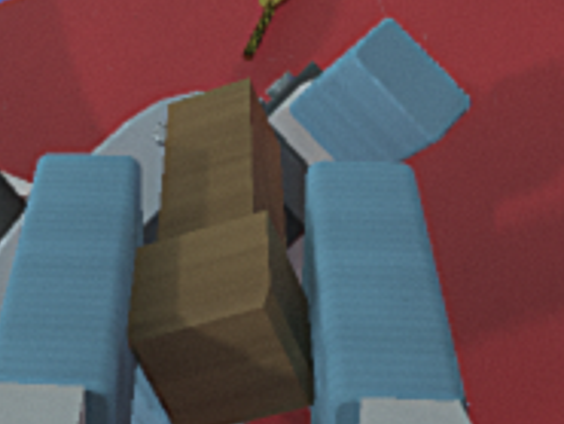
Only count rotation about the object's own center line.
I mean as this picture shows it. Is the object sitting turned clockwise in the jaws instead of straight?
no

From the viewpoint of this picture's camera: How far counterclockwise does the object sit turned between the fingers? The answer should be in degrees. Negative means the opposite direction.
22

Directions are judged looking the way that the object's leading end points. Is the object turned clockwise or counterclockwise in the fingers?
counterclockwise

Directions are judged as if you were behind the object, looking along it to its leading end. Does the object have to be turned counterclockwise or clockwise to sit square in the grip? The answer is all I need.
clockwise
